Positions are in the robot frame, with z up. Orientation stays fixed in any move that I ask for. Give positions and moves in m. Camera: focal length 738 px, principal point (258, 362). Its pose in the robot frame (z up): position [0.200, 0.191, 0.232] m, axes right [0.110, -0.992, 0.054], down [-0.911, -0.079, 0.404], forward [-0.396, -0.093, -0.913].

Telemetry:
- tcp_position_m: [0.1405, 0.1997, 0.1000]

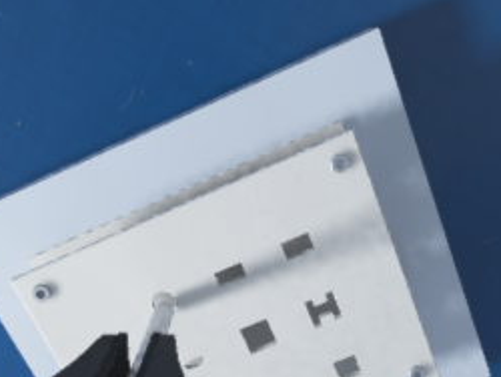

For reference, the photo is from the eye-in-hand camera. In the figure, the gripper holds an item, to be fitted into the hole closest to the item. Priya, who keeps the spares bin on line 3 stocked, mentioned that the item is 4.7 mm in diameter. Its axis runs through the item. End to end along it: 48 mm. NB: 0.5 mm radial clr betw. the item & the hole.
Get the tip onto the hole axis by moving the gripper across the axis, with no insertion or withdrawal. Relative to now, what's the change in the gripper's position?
[0.0012, 0.0002, 0.0000]
